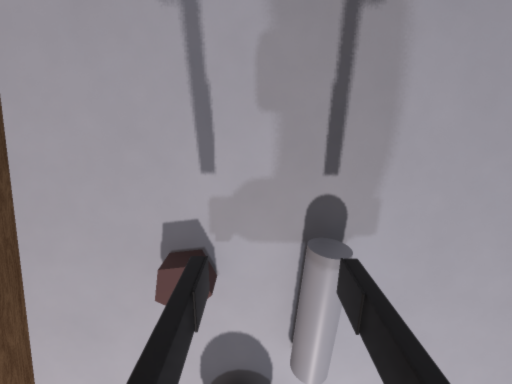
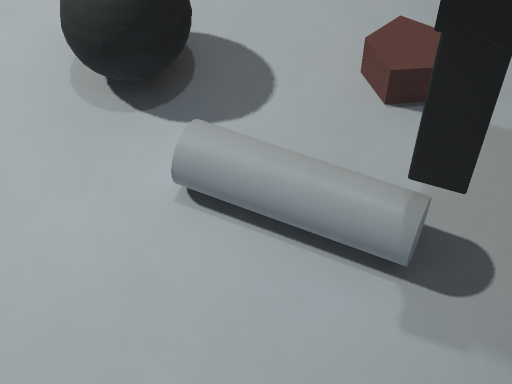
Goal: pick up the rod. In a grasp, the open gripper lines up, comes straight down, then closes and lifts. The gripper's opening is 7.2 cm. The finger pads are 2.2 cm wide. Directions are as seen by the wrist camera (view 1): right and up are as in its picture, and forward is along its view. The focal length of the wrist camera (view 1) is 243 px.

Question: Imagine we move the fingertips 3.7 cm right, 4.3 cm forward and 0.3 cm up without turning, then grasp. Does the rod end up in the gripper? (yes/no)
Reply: yes

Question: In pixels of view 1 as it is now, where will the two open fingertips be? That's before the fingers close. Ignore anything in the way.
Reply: (270, 249) and (368, 250)
